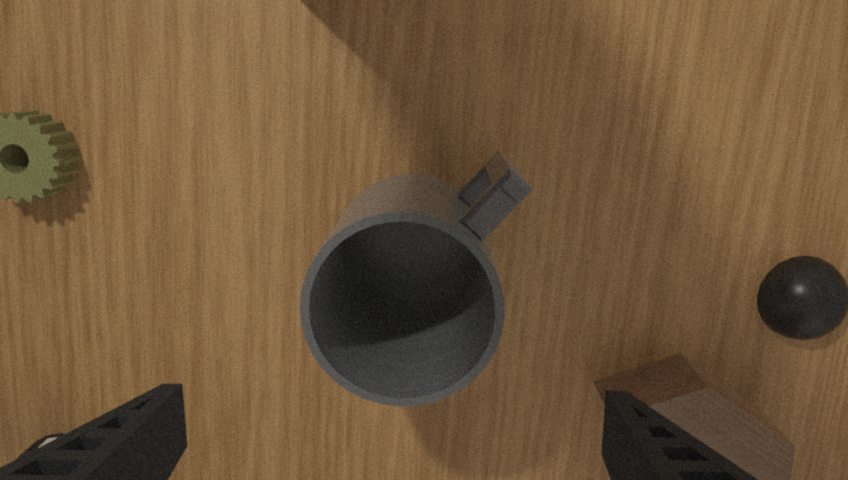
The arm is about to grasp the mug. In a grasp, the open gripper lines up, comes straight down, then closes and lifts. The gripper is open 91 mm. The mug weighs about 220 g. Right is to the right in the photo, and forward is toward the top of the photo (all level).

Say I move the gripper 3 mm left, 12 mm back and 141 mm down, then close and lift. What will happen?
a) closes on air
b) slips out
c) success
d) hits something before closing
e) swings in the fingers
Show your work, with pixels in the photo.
Open fingertips: (298, 279) and (517, 281)
Their height above the table: 65 mm
Way in: clear.
The fingers overlap it by 29 mm from their tips.
Width at the pads: 75 mm
Once gripped, the pads press on it head-on.
Weight: about 220 g
Center of mass: (417, 262), 5 mm horizontally from the middle of where it's gripped
The pads can hold that.
Answer: c

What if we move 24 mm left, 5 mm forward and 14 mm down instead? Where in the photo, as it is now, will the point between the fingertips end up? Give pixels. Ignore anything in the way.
(296, 368)

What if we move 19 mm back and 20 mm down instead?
(399, 446)

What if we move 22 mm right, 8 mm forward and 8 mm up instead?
(497, 400)

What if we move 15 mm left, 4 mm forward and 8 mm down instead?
(330, 384)

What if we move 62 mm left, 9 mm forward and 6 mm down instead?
(119, 367)

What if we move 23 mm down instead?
(398, 374)

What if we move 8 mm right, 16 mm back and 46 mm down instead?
(433, 391)

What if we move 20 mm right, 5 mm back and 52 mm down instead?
(474, 347)
